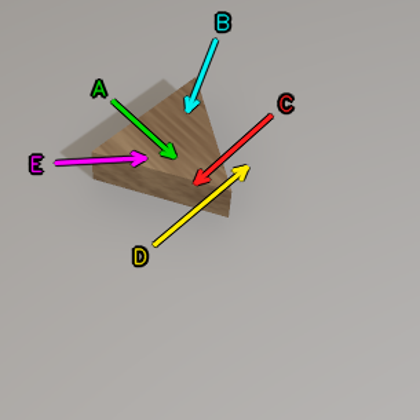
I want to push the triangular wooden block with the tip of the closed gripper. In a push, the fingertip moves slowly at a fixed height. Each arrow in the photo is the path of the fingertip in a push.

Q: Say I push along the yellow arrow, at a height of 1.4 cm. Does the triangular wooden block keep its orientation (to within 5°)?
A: No
